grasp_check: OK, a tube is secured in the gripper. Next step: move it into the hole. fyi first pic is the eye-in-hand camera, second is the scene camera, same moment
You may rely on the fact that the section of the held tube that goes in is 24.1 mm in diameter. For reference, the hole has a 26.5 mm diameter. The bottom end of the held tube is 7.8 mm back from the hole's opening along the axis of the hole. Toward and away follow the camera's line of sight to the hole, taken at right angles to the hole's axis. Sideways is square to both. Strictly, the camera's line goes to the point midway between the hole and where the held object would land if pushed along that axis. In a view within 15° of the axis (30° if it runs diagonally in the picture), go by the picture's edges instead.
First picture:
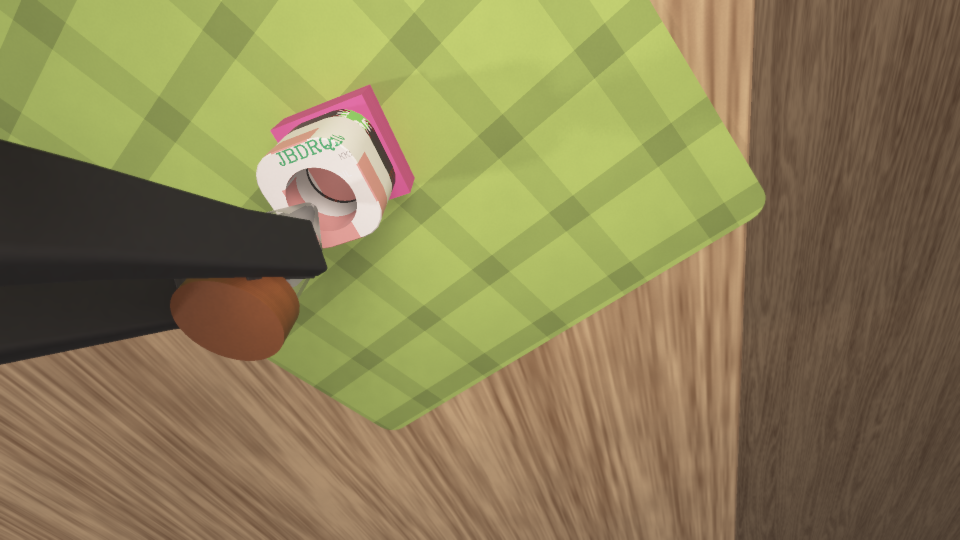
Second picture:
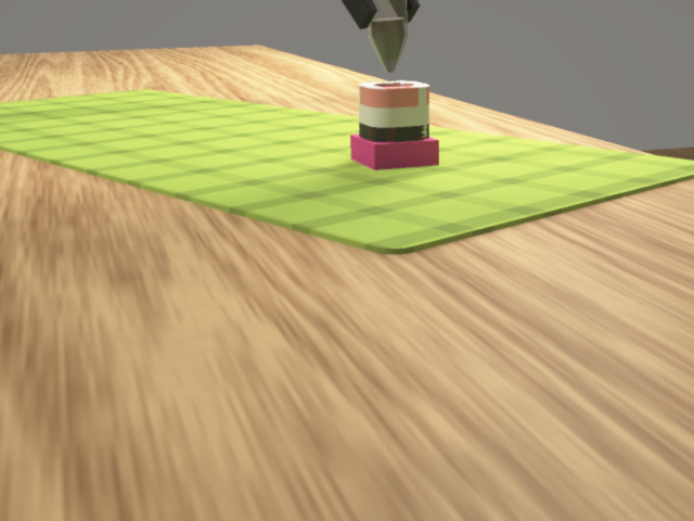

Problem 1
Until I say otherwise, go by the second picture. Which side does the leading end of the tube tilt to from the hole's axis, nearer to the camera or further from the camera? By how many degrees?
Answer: 2° further

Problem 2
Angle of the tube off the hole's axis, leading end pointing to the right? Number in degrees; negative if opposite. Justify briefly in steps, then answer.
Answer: Leading end at (390, 72)
30 mm back along its center line: (387, 23)
If it were straight, that would be at (390, 22)
The difference has a component of 2.7 px to the left
At about 1.62 px/mm, that's 2.7 / 1.62 = 1.7 mm
Its back end leans asin(1.7 / 30) = 3° that way, so its leading end points to the right
Final answer: 3

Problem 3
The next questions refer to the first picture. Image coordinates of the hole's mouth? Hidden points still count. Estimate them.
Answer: (321, 200)

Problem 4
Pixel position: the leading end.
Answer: (309, 209)

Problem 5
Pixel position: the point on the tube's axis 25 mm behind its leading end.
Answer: (281, 249)

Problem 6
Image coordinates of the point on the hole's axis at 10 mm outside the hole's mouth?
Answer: (313, 213)

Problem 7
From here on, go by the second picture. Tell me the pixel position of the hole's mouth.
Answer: (393, 84)

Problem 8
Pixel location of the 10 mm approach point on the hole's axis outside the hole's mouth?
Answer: (393, 68)

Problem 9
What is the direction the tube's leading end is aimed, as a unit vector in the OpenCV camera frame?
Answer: [0.07, 0.95, 0.30]

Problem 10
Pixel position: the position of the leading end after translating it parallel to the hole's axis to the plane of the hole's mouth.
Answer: (391, 84)

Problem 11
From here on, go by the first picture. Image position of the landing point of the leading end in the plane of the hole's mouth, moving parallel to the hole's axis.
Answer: (316, 199)
